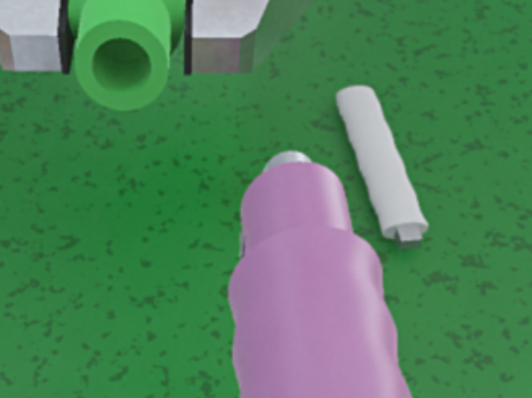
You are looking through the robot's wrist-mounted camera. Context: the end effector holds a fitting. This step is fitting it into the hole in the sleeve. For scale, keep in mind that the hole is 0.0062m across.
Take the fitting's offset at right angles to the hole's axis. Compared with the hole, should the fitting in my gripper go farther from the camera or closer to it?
It should go closer to the camera.

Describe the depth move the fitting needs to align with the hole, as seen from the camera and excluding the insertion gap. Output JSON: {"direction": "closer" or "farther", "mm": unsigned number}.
{"direction": "closer", "mm": 12.6}

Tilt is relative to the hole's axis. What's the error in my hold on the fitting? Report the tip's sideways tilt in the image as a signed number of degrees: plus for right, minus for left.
-2°

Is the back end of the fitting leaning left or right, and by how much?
Right, 2°

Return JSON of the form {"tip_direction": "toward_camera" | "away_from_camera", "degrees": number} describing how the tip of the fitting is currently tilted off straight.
{"tip_direction": "away_from_camera", "degrees": 4}

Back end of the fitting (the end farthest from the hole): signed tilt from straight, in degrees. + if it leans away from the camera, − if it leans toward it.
-4°

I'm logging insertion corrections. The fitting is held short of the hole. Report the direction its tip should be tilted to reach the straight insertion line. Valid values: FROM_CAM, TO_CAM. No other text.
TO_CAM

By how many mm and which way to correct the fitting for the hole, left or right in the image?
18.2 mm left

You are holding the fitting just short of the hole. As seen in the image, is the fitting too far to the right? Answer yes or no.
Yes
